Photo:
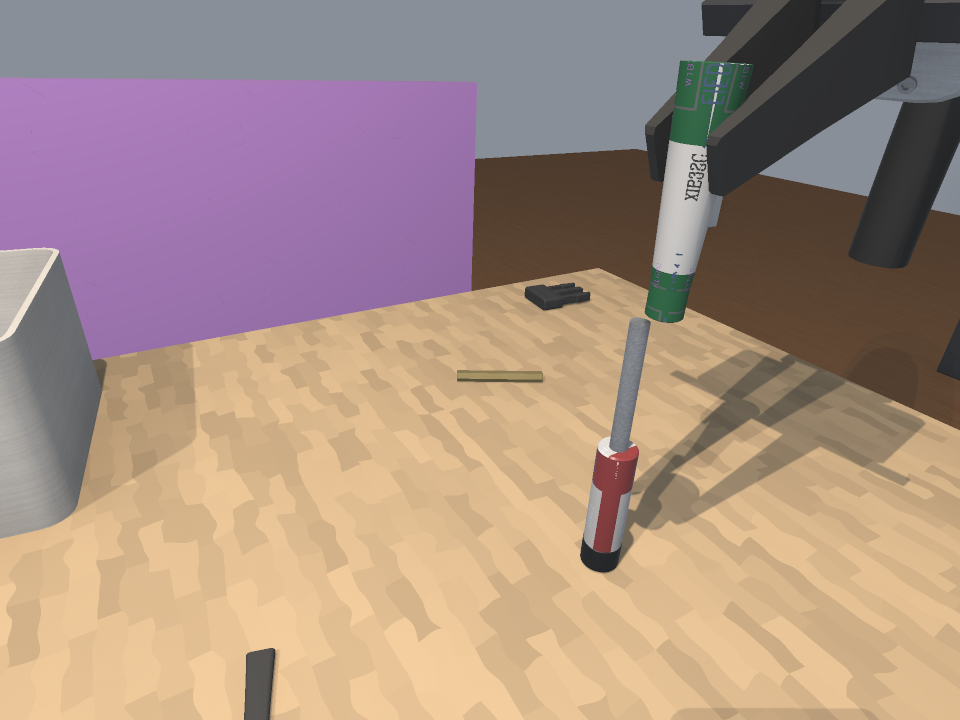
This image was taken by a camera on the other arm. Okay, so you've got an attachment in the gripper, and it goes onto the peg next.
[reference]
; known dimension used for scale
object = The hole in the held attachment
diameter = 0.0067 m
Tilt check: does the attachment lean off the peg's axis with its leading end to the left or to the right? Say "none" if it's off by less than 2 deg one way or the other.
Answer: none

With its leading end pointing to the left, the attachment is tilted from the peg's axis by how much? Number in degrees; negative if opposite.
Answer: 1

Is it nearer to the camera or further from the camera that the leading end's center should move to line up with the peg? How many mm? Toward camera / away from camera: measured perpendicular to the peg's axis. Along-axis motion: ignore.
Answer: further, 1 mm

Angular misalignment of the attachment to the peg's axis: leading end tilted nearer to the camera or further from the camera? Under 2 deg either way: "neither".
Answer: neither

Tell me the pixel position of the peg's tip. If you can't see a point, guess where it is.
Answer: (640, 321)

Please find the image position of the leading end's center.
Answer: (663, 315)

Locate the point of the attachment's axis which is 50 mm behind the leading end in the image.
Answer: (700, 137)

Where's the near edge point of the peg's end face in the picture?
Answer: (639, 325)

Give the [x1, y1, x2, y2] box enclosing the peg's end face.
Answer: [629, 317, 650, 325]

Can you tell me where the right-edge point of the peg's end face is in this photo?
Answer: (650, 323)

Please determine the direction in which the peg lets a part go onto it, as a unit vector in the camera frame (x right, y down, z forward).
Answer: [-0.03, 0.89, 0.46]

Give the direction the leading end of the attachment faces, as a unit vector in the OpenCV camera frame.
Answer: [-0.04, 0.88, 0.48]

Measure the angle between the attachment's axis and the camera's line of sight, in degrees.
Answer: 68 deg

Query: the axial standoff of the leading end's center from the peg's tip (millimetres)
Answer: 3 mm

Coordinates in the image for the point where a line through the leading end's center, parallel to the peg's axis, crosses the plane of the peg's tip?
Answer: (661, 326)
